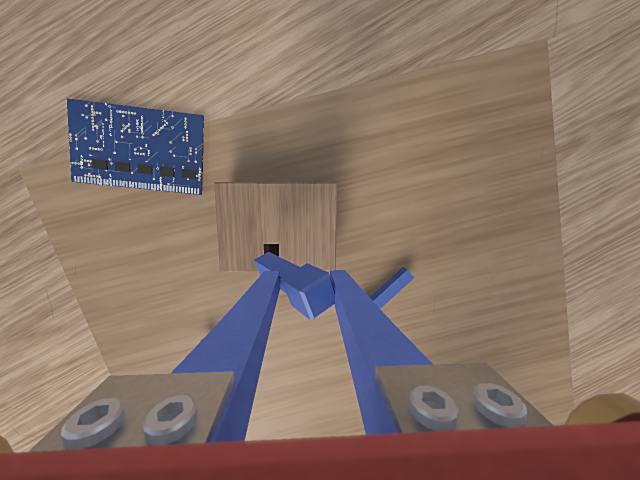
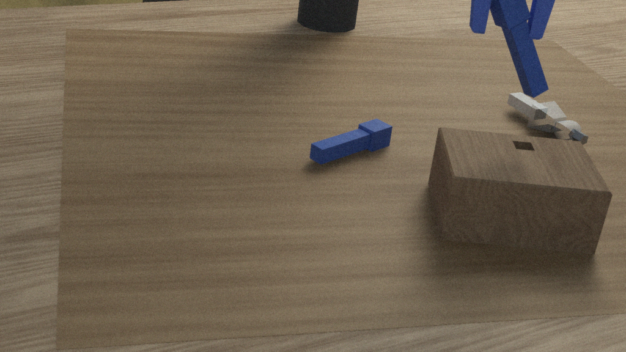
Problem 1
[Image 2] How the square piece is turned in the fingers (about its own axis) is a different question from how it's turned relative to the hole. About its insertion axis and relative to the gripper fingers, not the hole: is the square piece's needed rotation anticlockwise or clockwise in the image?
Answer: clockwise
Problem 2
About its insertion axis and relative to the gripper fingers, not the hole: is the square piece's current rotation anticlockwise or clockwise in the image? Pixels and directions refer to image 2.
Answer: anticlockwise
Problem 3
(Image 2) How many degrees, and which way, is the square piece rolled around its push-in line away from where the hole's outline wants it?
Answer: 21° counterclockwise.
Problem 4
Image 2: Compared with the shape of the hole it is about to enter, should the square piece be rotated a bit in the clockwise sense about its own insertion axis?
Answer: Yes
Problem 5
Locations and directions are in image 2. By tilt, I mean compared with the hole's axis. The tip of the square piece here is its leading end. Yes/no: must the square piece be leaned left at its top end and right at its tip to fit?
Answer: no
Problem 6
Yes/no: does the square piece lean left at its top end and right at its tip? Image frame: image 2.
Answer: yes
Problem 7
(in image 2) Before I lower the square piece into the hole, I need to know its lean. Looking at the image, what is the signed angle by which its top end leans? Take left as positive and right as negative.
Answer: 28°
